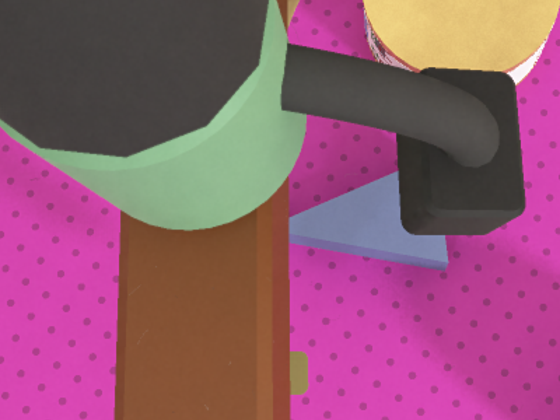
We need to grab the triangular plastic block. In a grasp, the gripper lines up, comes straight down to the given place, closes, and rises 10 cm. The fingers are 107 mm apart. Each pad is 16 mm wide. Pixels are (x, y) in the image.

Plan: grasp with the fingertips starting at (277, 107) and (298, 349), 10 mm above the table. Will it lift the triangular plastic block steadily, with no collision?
Yes.
